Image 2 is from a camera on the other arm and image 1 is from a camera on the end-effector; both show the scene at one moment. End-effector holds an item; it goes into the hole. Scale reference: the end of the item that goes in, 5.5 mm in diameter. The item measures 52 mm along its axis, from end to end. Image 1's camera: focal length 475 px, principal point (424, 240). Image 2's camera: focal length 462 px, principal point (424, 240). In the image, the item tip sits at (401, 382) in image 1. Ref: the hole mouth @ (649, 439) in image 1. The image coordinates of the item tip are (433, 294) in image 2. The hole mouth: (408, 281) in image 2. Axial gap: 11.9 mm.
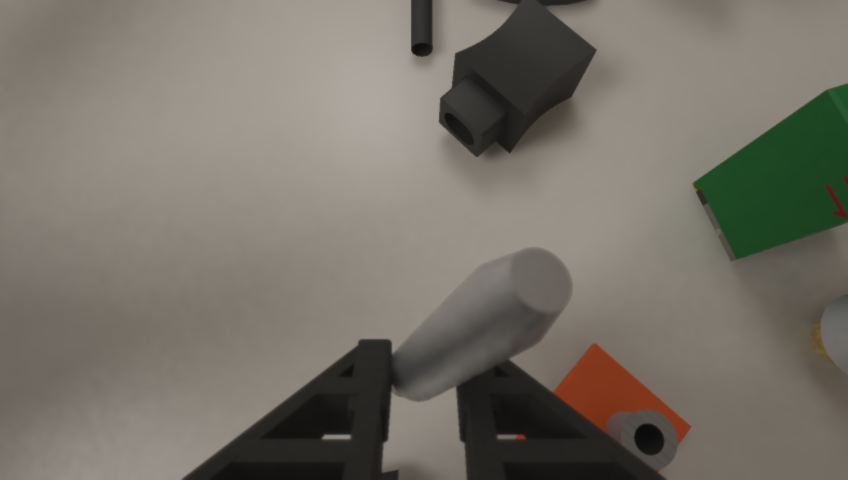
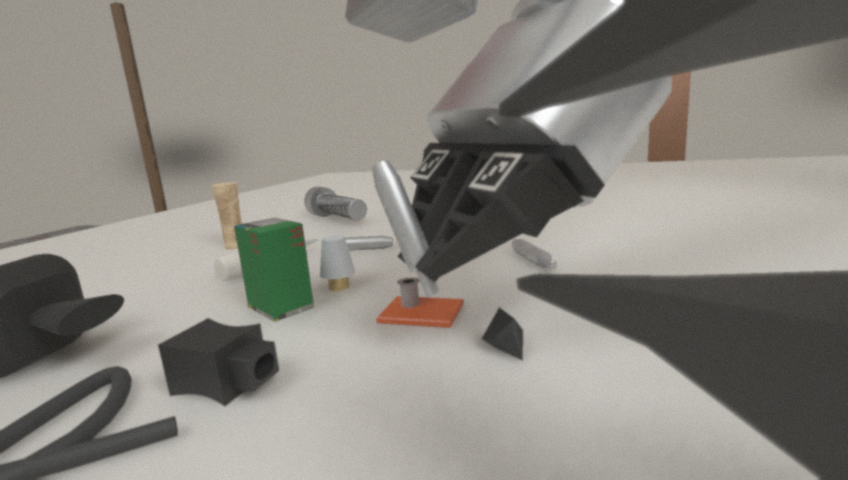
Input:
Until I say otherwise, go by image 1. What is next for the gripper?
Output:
Swing the item's rear end 17° left and 12° toward the bottom of the picture, pivoting on its leading end. Move the item 50 mm right and 11 mm toward the bottom of the picture. Then slide it straight in.
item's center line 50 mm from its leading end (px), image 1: (530, 286)
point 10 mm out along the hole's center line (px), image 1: (673, 446)
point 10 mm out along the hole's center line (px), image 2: (406, 261)
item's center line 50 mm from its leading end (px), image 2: (382, 169)
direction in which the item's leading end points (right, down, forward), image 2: [0.37, 0.93, 0.06]
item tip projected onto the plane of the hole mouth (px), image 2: (435, 323)
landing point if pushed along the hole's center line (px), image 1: (404, 381)
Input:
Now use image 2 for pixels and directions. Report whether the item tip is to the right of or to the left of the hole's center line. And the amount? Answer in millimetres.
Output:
right, 10 mm
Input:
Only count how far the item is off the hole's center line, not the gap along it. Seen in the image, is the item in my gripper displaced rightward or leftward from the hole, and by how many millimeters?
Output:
Rightward, 10 mm
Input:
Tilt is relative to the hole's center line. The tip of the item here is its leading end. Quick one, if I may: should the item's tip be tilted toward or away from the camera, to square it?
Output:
Away
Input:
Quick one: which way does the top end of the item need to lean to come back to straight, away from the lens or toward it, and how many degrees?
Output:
Toward the lens, 11°
